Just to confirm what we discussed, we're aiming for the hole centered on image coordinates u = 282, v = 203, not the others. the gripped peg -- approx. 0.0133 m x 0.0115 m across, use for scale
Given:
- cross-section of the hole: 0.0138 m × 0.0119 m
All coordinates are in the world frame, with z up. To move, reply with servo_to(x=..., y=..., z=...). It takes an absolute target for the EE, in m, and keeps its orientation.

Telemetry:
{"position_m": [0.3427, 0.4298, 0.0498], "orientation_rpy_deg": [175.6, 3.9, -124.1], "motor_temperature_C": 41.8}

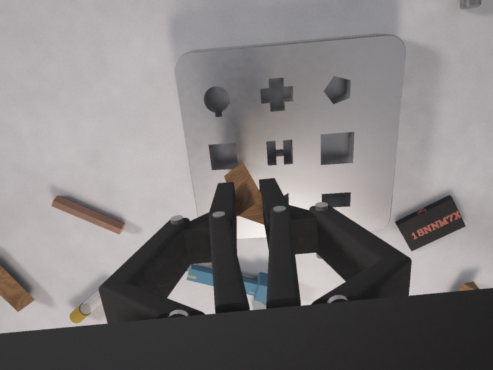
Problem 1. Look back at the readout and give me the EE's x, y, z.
[0.3427, 0.4298, 0.0498]

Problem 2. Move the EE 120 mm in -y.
servo_to(x=0.3427, y=0.3098, z=0.0498)
